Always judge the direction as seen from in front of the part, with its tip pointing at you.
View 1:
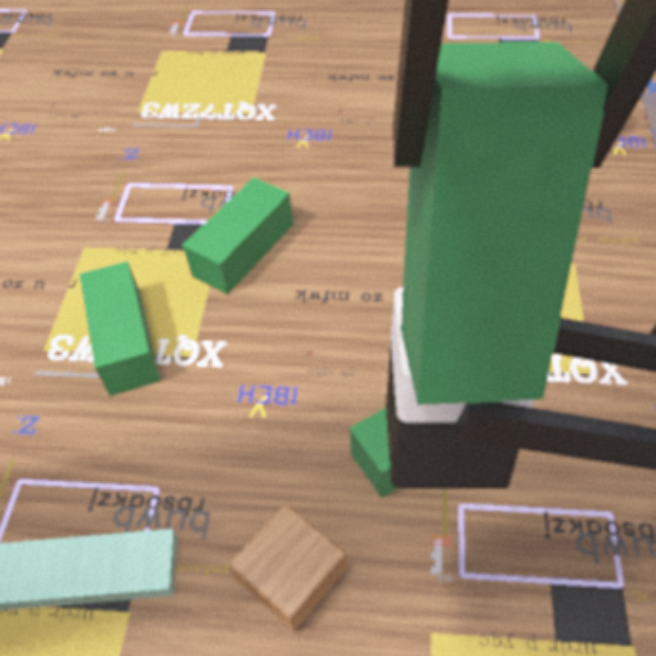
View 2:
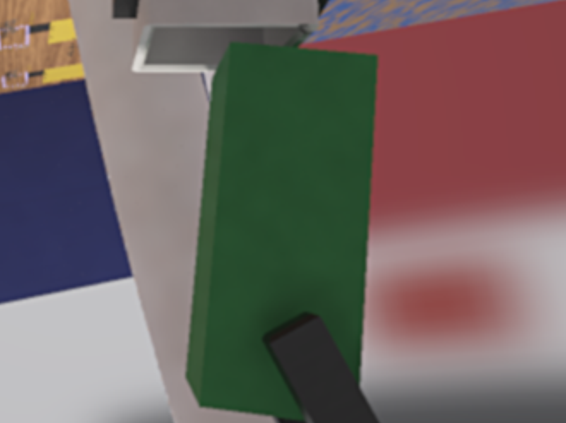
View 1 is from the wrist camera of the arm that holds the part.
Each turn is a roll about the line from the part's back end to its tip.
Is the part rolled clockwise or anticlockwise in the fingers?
clockwise
